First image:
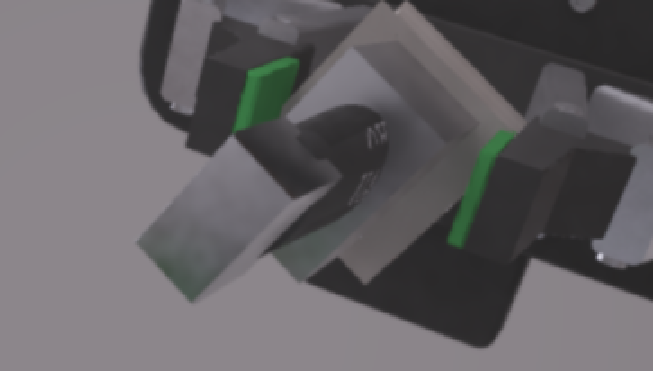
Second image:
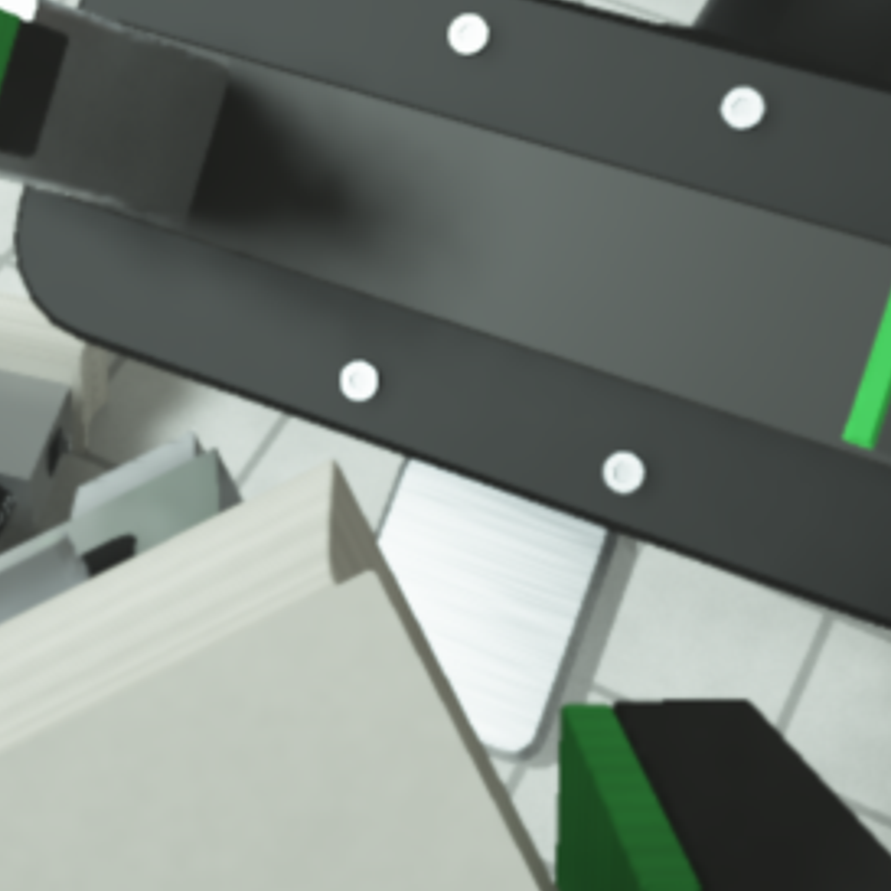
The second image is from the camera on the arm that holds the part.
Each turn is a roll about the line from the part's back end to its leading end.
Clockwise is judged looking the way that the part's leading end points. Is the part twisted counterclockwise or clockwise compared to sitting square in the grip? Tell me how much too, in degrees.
Counterclockwise, 27 degrees
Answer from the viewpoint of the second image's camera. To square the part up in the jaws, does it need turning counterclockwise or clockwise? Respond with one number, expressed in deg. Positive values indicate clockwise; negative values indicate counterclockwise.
27
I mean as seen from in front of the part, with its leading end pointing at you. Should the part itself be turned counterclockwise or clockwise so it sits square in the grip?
Counterclockwise
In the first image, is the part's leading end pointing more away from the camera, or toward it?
Toward
